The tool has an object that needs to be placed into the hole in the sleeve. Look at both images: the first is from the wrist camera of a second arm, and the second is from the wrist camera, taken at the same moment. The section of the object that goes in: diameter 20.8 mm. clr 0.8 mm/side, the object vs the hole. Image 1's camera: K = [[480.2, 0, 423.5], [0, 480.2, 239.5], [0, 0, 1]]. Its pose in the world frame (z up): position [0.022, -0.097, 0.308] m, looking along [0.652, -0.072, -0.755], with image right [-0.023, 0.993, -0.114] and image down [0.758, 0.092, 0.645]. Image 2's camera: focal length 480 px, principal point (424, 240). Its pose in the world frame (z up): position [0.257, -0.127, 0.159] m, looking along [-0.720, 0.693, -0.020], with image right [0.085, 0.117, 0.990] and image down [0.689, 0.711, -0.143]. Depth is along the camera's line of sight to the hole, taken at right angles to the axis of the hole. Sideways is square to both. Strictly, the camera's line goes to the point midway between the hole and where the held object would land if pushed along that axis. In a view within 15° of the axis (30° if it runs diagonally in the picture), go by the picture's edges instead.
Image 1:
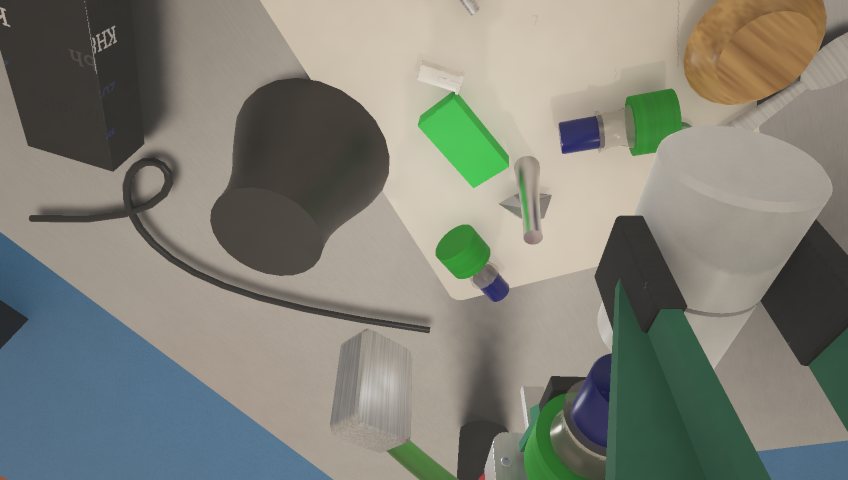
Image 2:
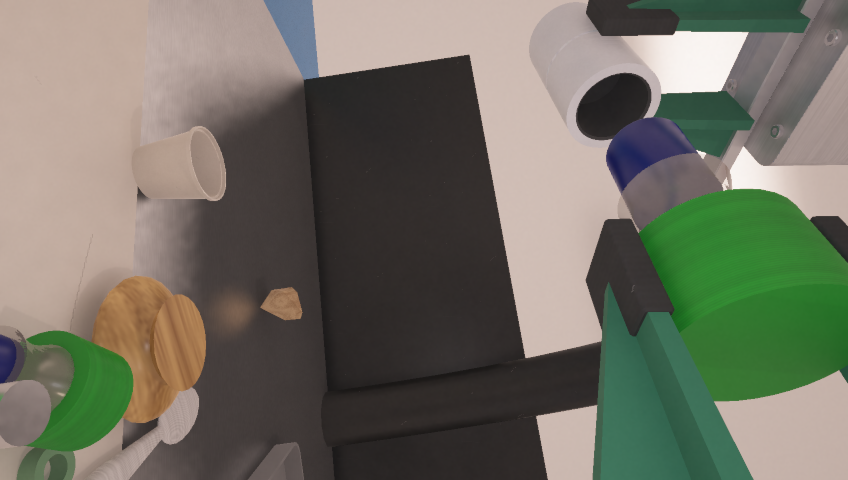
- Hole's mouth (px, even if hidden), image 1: (656, 332)
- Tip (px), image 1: (627, 381)
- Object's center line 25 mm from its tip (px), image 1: (602, 418)
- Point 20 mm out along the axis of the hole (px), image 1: (634, 376)
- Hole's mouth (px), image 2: (613, 108)
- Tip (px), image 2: (642, 148)
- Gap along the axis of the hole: 24 mm
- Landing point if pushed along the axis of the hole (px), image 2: (612, 105)
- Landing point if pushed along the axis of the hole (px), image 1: (652, 331)
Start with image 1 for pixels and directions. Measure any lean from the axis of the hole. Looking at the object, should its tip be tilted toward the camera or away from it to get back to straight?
away
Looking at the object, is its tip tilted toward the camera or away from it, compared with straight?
toward
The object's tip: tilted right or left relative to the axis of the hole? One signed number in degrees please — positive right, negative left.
4
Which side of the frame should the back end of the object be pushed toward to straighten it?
Right
